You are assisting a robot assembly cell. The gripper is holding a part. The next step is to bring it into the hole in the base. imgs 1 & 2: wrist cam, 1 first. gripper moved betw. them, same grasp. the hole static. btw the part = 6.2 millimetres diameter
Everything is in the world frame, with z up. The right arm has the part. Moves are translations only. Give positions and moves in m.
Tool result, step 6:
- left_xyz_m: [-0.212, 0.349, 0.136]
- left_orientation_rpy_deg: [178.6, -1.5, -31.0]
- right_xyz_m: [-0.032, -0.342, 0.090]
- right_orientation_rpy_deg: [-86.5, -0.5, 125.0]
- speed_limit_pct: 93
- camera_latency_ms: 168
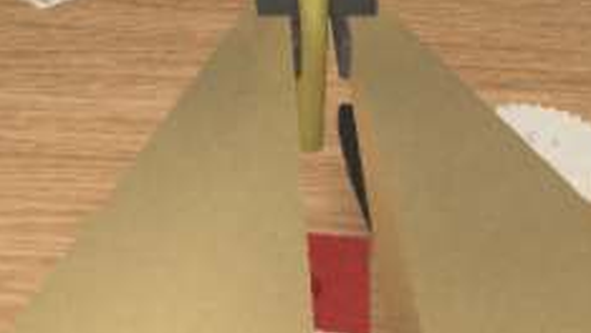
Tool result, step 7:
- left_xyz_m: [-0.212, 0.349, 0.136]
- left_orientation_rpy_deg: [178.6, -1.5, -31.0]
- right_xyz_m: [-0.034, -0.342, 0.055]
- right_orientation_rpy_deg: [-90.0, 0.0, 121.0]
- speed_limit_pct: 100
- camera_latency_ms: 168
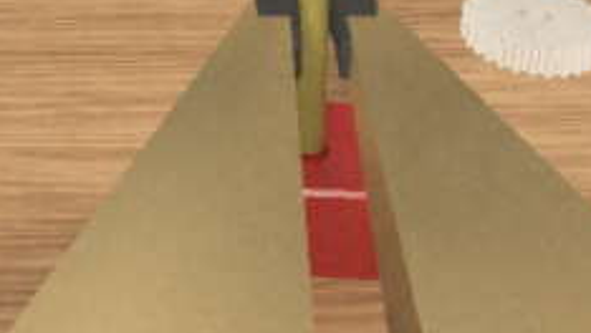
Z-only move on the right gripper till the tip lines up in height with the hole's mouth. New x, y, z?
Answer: [-0.034, -0.342, 0.054]

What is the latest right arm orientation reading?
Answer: [-90.0, 0.0, 121.0]

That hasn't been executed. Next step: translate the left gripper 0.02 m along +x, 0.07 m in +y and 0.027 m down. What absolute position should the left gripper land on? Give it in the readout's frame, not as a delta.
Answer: [-0.192, 0.419, 0.109]
